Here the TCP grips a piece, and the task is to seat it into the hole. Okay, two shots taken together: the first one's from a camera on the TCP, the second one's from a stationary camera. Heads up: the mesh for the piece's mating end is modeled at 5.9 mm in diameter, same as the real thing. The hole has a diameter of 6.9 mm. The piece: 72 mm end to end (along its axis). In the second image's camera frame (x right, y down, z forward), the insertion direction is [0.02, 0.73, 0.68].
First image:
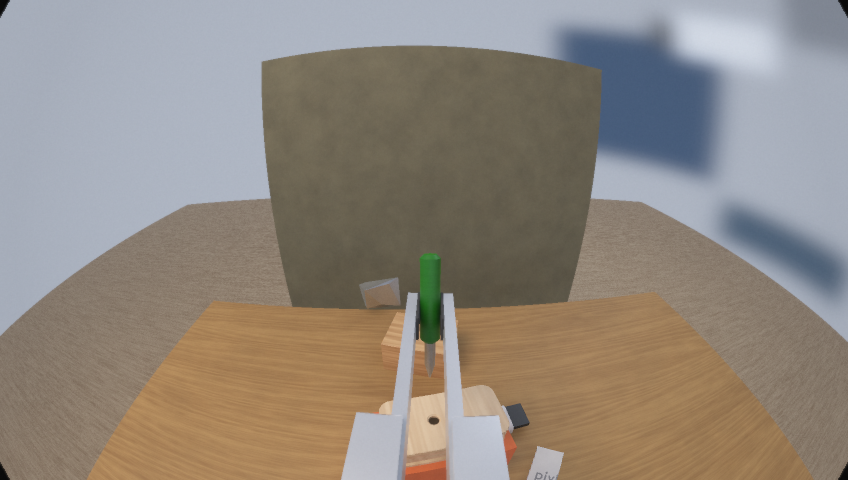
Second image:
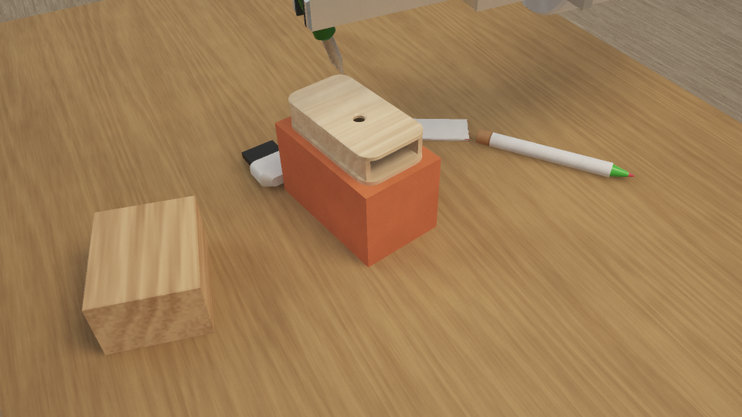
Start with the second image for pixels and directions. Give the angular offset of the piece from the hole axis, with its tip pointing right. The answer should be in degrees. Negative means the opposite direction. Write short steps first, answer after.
Tip at (342, 73)
20 mm back along its center line: (328, 42)
If it were straight, that would be at (340, 37)
The difference has a component of 11.5 px left
At about 2.07 px/mm, that's 11.5 / 2.07 = 5.6 mm
Its back end leans asin(5.6 / 20) = 16° that way, so its tip points right
So: 16
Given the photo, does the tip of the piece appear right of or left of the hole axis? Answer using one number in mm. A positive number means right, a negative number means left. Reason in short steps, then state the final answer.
Tip at (342, 73), hole at (359, 117)
Gap along the axis ≈ 31.8 mm
Pushed straight in, it lands at (345, 125)
Its miss has a component of 14.0 px left
Scale that way ≈ 1.83 px/mm
Offset = 14.0 / 1.83 = 7.7 mm
So: -7.7
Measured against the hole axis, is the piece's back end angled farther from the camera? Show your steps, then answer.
Tip at (342, 73)
20 mm back along its center line: (328, 42)
If it were straight, that would be at (340, 37)
The difference has a component of 2.5 px closer to the camera
At about 0.99 px/mm, that's 2.5 / 0.99 = 2.5 mm
Its back end leans asin(2.5 / 20) = 7° that way, so its tip points farther from the camera
So: No
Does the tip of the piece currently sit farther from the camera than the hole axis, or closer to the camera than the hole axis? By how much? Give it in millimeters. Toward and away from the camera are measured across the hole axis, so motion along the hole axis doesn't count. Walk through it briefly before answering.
The second image: tip at (342, 73), hole at (359, 117)
The first image: tip at (429, 377), hole at (434, 419)
Let g be the gap along the axis, d the offset away from the second image's camera, and s the offset to the right in the second image
s ≈ -7.6 mm
In the second image it looks 22.4 mm out along the axis: 0.82 g + 0.57 d + 0.01 s = 22.4
In the first image it looks -3.7 mm across the axis (right is positive): 0.95 d - 0.33 s = -3.7
Solving: g = 32.0 mm, d = -6.5 mm
So: 6.5 mm closer
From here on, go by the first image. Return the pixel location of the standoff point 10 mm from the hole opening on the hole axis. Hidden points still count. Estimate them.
(434, 411)
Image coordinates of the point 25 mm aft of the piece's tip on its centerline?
(430, 339)
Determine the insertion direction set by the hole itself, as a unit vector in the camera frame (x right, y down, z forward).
[-0.01, 0.92, 0.39]
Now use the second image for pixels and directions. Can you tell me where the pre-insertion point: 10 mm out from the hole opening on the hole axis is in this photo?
(358, 102)
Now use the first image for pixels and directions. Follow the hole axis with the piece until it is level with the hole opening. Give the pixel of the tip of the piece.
(428, 407)
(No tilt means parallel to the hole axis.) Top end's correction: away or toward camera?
toward
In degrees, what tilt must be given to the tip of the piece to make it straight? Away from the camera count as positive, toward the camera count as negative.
+18°
